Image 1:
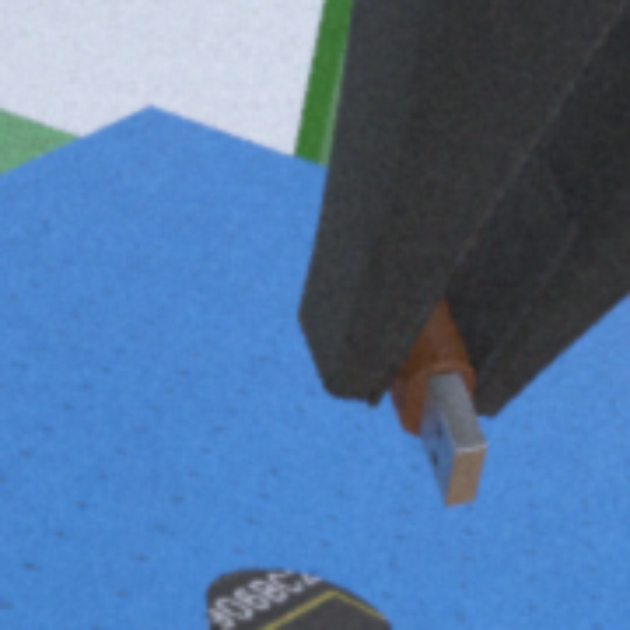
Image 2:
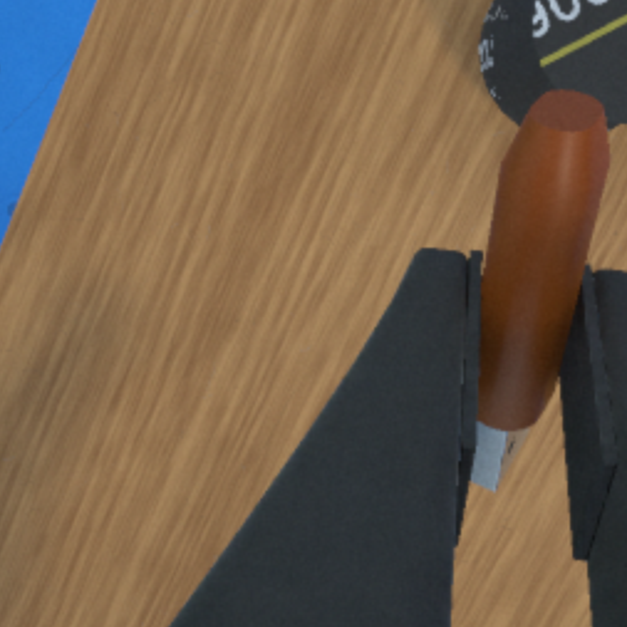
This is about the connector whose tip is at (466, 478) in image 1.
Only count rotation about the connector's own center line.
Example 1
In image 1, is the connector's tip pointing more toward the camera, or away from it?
toward

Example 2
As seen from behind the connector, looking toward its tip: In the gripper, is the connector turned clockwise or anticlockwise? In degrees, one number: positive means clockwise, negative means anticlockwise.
23

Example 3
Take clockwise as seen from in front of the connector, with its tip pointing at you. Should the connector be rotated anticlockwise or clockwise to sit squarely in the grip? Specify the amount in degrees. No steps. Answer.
clockwise, 23°
